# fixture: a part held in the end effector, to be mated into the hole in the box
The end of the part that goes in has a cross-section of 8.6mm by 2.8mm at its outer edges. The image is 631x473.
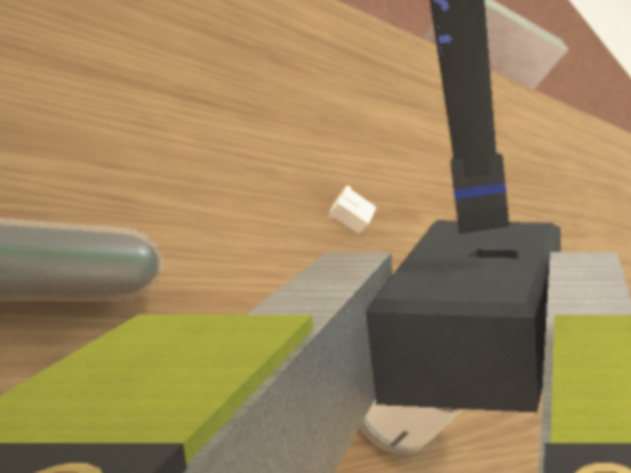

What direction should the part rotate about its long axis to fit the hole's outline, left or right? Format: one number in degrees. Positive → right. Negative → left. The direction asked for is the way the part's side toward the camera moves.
-21
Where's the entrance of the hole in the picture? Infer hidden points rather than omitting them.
[495, 253]
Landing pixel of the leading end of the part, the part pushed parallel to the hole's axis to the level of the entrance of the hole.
[485, 266]
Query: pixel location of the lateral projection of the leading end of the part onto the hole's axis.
[493, 216]
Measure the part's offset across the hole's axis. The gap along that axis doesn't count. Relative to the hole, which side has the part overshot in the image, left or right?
Left
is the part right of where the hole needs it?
no
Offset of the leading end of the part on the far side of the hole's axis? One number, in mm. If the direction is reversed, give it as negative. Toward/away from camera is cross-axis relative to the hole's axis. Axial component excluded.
-5.5
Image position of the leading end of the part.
[483, 228]
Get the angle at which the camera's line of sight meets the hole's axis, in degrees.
68°
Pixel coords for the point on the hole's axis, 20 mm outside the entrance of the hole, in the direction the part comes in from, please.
[489, 144]
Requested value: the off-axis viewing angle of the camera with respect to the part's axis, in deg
72°
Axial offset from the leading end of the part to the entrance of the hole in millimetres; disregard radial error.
7.1 mm
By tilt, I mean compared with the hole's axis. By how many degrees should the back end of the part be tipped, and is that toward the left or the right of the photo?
3°, toward the right.
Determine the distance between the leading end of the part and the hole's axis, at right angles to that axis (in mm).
5.8 mm
